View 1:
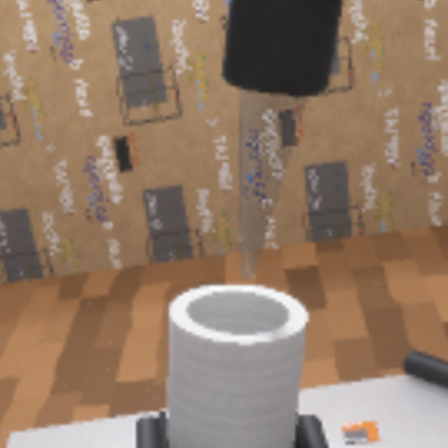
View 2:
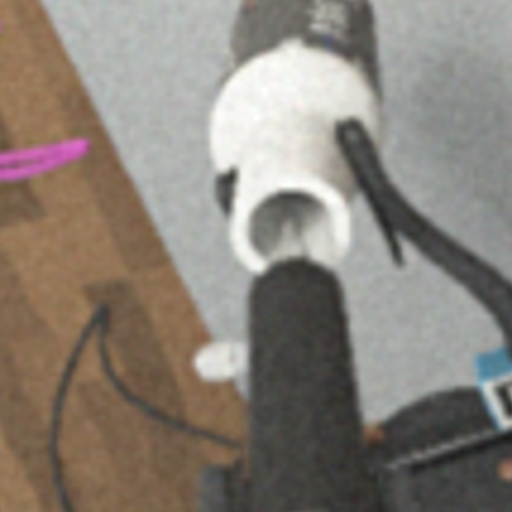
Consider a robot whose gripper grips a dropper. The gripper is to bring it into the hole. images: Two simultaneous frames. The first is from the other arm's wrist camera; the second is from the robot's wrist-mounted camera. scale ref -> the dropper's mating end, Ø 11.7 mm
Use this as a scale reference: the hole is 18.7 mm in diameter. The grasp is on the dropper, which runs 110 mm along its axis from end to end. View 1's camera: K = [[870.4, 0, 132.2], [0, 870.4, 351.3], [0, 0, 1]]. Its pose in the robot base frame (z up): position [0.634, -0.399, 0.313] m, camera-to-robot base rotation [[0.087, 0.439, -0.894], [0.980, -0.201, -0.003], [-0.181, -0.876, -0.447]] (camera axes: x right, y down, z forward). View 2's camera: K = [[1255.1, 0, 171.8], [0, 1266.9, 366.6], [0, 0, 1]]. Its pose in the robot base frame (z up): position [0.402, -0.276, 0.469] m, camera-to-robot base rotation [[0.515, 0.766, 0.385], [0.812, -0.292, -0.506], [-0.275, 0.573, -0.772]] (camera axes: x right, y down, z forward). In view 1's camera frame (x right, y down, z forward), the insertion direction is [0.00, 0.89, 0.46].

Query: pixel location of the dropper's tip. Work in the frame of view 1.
(246, 277)
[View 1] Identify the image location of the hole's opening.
(238, 311)
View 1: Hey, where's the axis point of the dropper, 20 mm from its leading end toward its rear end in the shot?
(262, 167)
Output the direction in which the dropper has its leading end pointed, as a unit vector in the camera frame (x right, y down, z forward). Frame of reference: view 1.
[-0.08, 0.89, 0.44]
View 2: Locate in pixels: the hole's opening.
(290, 229)
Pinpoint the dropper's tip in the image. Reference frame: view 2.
(290, 225)
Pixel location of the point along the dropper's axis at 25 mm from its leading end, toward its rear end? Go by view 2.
(294, 278)
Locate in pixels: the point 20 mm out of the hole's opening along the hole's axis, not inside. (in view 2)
(287, 275)
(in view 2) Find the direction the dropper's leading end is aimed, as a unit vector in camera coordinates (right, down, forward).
[0.05, -0.49, 0.87]
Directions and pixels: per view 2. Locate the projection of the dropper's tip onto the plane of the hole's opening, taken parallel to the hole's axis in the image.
(291, 213)
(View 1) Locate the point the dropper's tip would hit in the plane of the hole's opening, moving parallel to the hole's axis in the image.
(244, 304)
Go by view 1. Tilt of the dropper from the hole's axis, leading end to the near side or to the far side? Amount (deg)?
2° to the near side
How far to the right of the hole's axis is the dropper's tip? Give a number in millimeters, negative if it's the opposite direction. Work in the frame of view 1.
1.1
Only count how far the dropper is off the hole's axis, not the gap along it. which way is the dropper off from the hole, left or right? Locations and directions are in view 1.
right
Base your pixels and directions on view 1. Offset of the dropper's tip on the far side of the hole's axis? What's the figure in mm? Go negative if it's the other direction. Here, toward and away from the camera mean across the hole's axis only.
3.5
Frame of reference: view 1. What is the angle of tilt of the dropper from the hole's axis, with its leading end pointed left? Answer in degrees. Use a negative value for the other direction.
4
